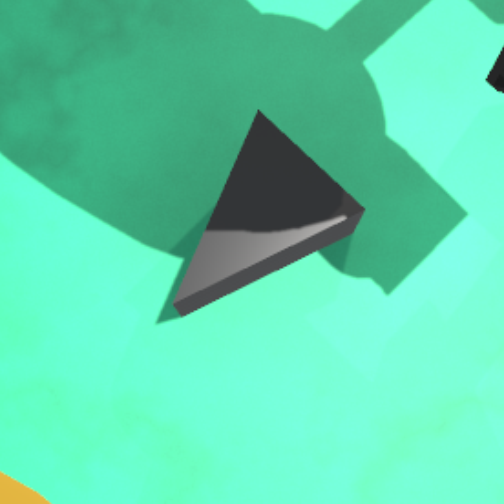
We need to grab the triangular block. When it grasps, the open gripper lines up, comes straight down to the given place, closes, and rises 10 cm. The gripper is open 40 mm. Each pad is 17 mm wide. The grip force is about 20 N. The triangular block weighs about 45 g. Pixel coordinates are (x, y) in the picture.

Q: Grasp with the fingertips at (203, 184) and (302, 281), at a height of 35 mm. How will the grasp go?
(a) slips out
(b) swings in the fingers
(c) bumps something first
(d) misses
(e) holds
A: e
